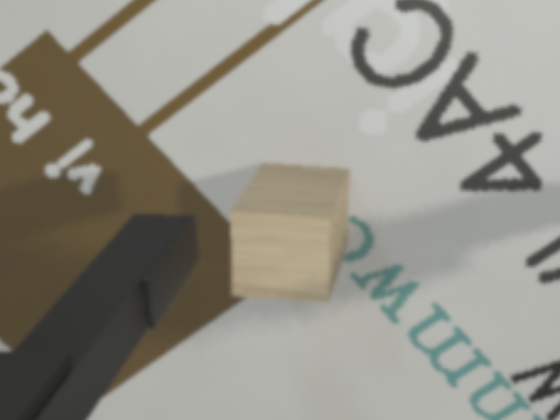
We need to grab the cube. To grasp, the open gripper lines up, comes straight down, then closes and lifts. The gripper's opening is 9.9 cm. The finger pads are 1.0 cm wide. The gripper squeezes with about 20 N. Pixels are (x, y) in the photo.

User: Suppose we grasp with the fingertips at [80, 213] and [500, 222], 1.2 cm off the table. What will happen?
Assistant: It's held firmly, and lifts cleanly.
